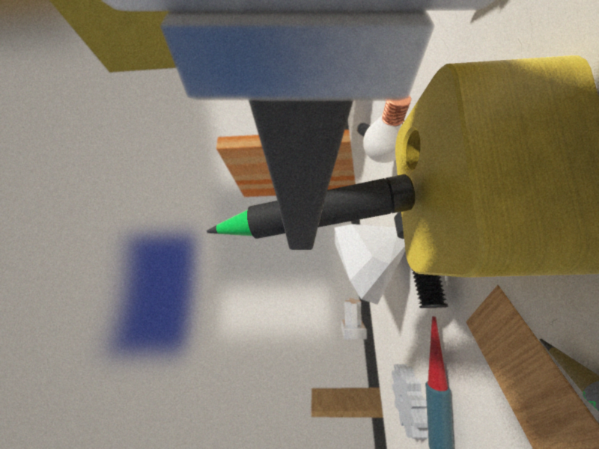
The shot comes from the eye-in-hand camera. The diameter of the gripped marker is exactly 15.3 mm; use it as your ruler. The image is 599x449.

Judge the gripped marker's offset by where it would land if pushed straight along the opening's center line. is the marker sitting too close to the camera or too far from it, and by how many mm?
too close to the camera, 10 mm

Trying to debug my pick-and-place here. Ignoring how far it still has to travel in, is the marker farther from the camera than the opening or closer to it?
Closer

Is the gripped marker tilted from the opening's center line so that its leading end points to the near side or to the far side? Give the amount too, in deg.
4.3° to the near side

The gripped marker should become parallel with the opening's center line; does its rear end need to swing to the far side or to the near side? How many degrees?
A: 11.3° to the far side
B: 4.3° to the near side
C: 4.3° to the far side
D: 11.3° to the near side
B

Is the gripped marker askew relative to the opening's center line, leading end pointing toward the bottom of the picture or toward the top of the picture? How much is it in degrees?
9.7° up

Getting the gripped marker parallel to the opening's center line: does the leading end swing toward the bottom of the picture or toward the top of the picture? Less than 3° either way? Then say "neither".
Down
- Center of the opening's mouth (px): (410, 150)
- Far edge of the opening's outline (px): (402, 152)
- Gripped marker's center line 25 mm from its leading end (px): (348, 203)
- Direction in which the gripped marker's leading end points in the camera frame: [0.97, -0.19, -0.15]
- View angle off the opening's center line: 67.9°
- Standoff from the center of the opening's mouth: 4 mm
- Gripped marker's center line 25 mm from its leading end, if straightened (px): (348, 194)
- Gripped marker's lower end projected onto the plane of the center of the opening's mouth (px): (418, 191)
